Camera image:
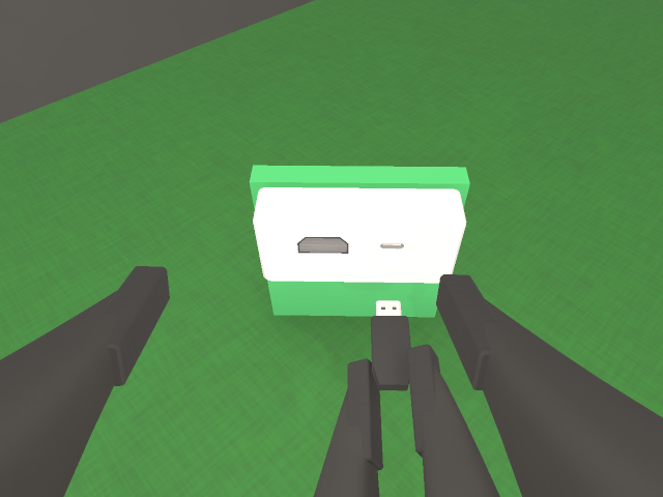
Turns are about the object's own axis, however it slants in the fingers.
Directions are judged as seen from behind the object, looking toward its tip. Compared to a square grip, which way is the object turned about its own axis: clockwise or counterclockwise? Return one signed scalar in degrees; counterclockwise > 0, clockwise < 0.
-26
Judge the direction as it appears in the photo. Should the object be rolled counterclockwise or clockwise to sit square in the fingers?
Counterclockwise
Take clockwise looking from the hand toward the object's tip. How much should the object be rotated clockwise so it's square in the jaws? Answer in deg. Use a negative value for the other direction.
-26
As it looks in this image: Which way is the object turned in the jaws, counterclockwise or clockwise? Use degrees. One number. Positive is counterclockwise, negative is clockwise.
-26
